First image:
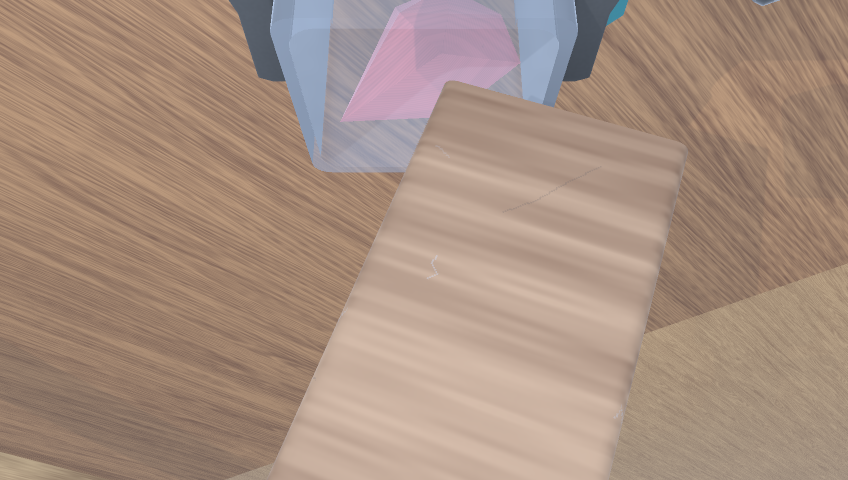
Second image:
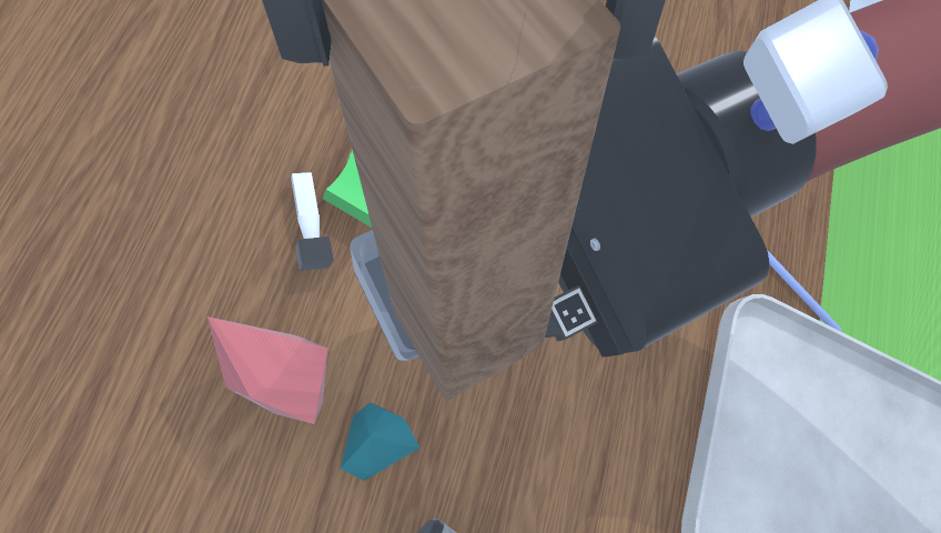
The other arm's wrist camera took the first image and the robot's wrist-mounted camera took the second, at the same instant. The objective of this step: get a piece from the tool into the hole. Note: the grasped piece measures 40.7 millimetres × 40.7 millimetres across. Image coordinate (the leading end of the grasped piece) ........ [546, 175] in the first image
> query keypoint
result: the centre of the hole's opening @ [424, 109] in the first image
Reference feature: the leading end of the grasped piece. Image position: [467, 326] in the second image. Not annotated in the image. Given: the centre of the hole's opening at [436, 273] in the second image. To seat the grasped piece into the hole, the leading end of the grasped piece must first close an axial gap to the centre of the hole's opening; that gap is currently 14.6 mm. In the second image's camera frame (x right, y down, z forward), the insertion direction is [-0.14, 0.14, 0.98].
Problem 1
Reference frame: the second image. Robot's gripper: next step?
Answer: Tilt the piece's back end 8° to the right and 19° toward the bottom of the picture, pivoting on its tip. Twist it 3° clockwise, as seen from its back end. Move the piece 10 mm to the left and 21 mm toward the top of the picture. Then slide it straight in.

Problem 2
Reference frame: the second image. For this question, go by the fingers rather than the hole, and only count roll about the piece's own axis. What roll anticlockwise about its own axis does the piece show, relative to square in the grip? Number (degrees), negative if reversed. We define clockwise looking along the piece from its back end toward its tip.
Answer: 30
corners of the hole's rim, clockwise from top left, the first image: [283, 28], [564, 28], [523, 167], [324, 167]
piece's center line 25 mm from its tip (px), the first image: [506, 293]
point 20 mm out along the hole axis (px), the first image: [424, 200]
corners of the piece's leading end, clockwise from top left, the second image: [390, 307], [486, 257], [545, 344], [446, 401]
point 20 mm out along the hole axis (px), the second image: [441, 266]
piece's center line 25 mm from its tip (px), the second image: [466, 297]
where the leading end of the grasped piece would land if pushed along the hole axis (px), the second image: [462, 328]
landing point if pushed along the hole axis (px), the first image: [540, 110]
